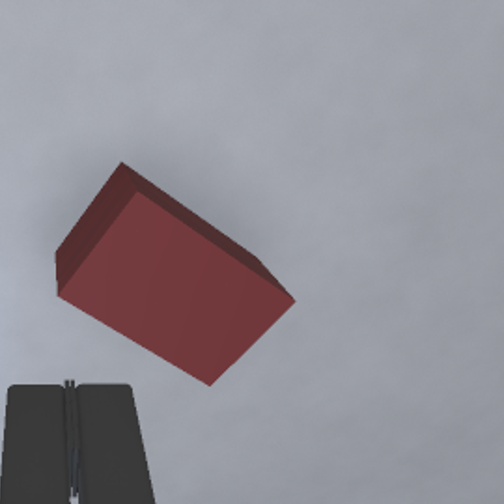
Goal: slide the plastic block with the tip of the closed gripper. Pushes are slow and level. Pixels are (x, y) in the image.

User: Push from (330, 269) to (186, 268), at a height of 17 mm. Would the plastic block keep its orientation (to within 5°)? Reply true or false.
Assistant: true
